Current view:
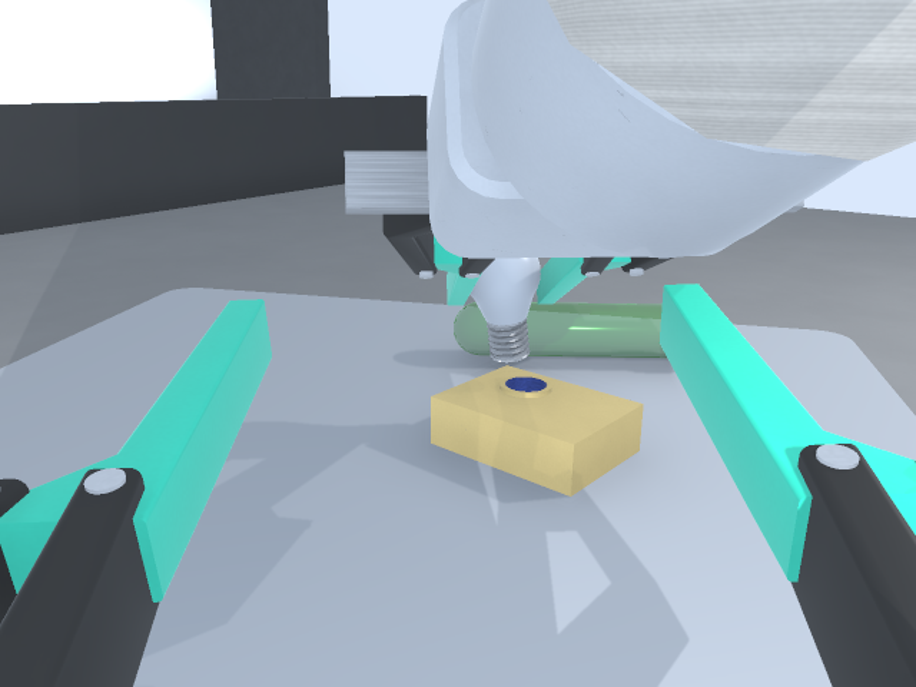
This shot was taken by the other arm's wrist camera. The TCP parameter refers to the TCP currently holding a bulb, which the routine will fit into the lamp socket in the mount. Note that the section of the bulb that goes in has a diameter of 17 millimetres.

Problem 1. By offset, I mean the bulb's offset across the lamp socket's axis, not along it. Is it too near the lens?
No

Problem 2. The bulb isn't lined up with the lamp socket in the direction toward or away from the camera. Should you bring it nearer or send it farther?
Nearer

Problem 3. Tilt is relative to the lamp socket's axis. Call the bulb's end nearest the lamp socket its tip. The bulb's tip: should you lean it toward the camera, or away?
toward

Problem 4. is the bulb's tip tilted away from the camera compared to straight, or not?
yes

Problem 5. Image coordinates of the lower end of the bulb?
(509, 354)

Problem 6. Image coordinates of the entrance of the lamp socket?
(526, 384)

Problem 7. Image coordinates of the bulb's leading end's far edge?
(510, 347)

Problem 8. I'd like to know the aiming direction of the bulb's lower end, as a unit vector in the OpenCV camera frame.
[0.12, 0.91, 0.39]

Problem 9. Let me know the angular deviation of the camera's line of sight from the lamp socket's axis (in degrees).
69

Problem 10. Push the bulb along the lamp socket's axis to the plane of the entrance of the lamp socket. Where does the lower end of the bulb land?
(509, 380)

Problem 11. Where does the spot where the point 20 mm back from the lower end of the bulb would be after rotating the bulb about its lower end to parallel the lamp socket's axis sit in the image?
(511, 308)

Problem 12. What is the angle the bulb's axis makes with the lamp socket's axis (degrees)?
9
